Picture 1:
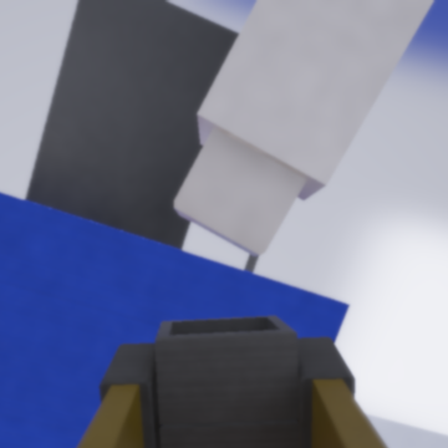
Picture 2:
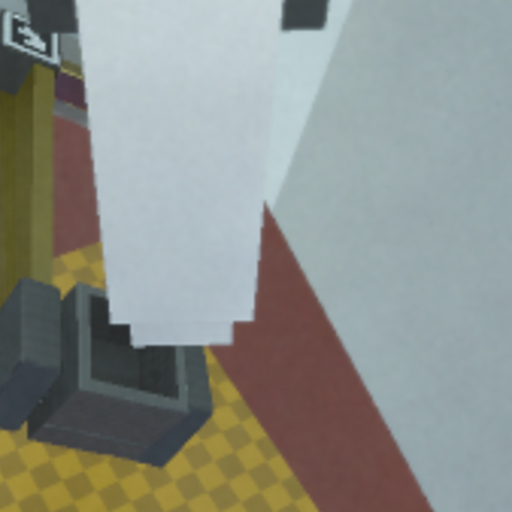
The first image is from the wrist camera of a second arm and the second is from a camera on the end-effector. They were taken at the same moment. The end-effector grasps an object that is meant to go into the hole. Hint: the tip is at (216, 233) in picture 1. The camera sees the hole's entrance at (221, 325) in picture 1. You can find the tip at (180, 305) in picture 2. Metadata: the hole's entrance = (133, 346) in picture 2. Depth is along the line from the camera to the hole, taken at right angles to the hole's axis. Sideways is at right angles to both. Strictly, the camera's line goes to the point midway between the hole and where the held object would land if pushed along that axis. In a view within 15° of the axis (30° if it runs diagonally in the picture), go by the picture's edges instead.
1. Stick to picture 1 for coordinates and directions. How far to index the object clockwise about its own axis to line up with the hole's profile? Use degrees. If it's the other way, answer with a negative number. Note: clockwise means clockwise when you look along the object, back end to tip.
-3

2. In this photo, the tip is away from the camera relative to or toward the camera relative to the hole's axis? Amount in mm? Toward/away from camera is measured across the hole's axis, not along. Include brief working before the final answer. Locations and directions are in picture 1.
Picture 1: tip at (216, 233), hole at (221, 325)
Picture 2: tip at (180, 305), hole at (133, 346)
Let g be the gap along the axis, d the offset away from picture 1's camera, and s the offset to the right in picture 1
s ≈ -0.2 mm
In picture 1 it looks 17.3 mm out along the axis: 0.99 g + 0.13 d = 17.3
In picture 2 it looks 11.6 mm out along the axis: 0.68 g - 0.58 d - 0.45 s = 11.6
Solving: g = 17.4 mm, d = 0.6 mm
Answer: Away, 0.6 mm

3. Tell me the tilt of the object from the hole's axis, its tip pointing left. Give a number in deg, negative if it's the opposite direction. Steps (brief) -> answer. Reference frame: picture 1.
Tip at (216, 233)
30 mm back along its center line: (299, 84)
If it were straight, that would be at (210, 64)
The difference has a component of 89.4 px right
At about 5.65 px/mm, that's 89.4 / 5.65 = 15.8 mm
Its back end leans asin(15.8 / 30) = 32° that way, so its tip points left
Answer: +32

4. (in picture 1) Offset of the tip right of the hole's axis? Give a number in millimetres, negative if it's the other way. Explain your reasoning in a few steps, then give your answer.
Tip at (216, 233), hole at (221, 325)
Gap along the axis ≈ 17.4 mm
Pushed straight in, it lands at (220, 325)
Its miss has a component of 1.3 px left
Scale that way ≈ 5.2 px/mm
Offset = 1.3 / 5.2 = 0.2 mm
Answer: -0.2
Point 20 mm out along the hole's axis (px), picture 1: (217, 219)
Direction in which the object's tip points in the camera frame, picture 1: [-0.48, 0.86, 0.18]
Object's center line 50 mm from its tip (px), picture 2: (178, 125)
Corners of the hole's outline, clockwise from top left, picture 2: (89, 293), (172, 316), (179, 399), (91, 379)
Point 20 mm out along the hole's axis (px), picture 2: (186, 295)
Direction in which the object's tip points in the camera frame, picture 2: [0.01, 0.61, 0.79]
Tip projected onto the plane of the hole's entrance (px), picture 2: (135, 349)

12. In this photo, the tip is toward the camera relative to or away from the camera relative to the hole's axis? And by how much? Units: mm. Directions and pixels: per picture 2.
Toward, 0.4 mm
